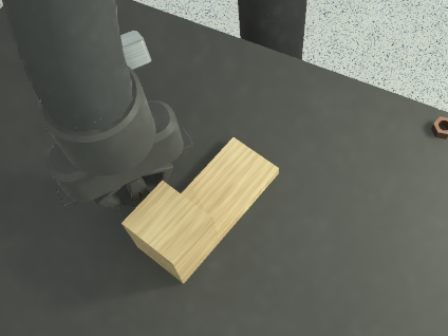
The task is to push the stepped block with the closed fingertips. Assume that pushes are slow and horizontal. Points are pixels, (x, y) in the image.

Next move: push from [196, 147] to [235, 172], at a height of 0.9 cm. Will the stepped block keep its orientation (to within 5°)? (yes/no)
no
